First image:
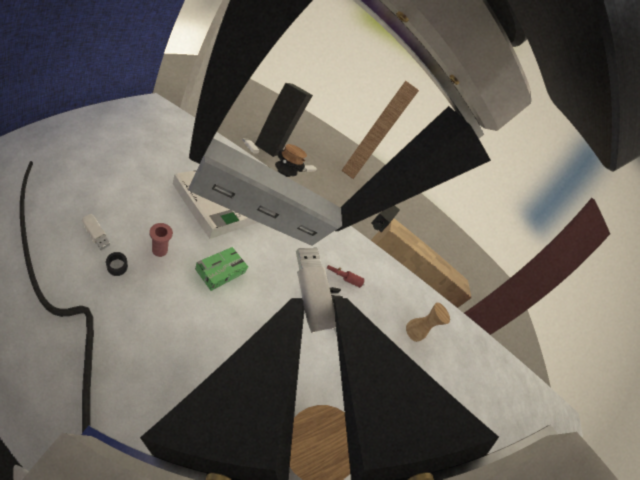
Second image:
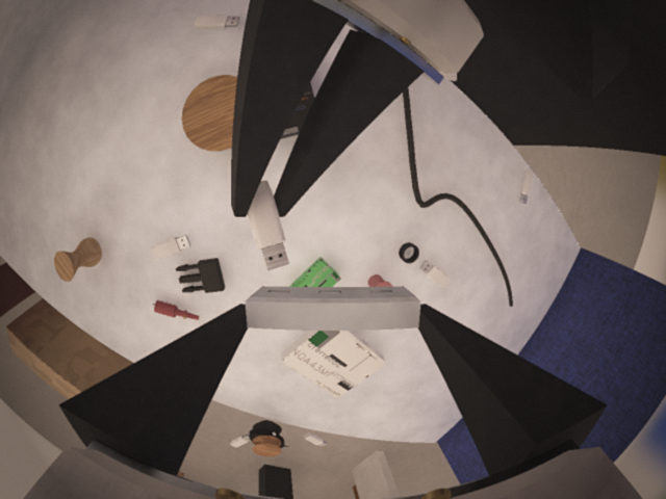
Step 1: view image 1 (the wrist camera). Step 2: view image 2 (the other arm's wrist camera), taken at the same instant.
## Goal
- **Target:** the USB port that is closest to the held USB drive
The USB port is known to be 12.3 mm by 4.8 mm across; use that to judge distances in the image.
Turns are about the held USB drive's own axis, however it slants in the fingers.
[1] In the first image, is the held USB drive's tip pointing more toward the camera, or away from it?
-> away
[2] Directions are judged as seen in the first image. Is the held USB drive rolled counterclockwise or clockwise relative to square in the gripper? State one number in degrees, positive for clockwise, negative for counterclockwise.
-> +25.1
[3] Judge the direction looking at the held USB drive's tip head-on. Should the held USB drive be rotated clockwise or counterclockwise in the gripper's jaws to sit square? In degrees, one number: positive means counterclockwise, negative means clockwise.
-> -25.1
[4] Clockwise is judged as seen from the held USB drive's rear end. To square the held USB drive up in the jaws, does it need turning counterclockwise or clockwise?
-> counterclockwise
